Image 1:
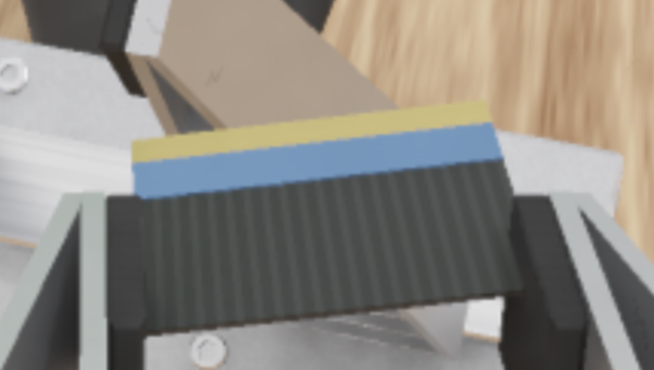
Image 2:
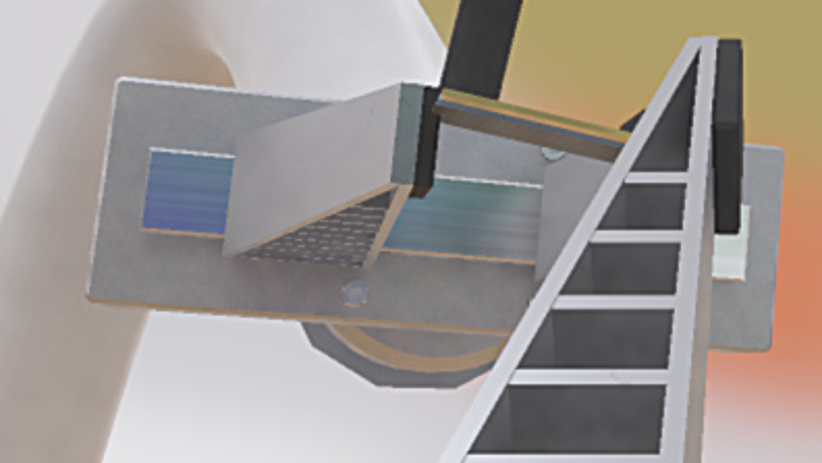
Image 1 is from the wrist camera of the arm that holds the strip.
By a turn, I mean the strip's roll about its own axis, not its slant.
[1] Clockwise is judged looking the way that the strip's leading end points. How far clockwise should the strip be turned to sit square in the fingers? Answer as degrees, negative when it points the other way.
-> 7

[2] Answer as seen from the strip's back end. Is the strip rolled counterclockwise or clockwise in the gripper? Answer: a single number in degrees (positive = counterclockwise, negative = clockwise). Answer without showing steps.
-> 7

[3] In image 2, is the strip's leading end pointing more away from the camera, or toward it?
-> toward
